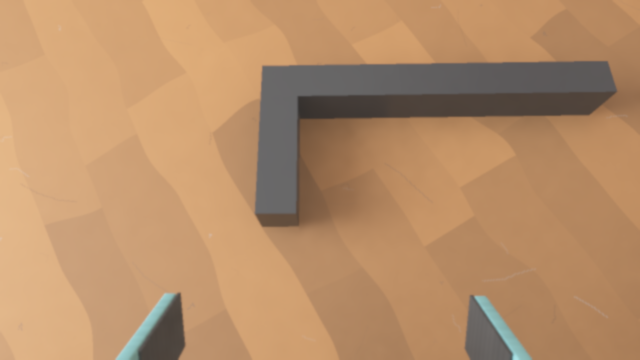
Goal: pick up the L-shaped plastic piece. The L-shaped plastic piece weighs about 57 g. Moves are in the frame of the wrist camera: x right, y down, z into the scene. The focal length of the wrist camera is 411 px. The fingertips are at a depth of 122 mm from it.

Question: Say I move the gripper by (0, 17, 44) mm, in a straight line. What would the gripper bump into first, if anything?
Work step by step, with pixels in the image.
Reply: Path of the gripper's tip: (324, 320) to (324, 325)
Height above the table: 41 mm to -6 mm
After 37 mm, a finger hits the table at (213, 343).
Answer: The table

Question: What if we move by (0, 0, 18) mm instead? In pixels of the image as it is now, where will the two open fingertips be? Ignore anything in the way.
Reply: (201, 301) and (447, 303)
